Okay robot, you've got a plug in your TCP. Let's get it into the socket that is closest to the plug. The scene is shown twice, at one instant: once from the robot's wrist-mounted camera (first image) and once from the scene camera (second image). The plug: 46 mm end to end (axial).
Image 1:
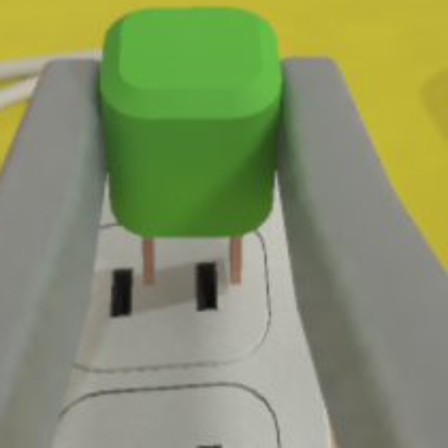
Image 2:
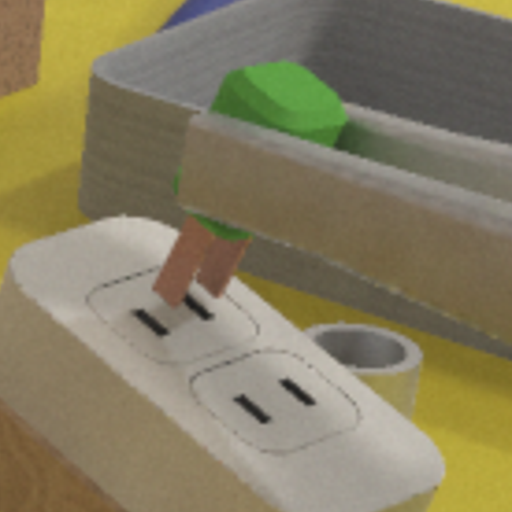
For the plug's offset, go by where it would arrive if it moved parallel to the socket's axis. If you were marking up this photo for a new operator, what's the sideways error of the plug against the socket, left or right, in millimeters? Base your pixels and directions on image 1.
Right, 4.7 mm

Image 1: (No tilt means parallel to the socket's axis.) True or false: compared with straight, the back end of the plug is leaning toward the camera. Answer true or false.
true

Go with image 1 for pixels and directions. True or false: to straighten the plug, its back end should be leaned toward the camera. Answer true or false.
false

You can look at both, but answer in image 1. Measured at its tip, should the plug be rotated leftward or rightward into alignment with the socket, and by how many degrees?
Rightward, 6°

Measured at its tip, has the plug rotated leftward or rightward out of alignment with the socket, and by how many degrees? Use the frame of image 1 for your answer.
Leftward, 6°

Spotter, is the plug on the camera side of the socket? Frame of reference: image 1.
No
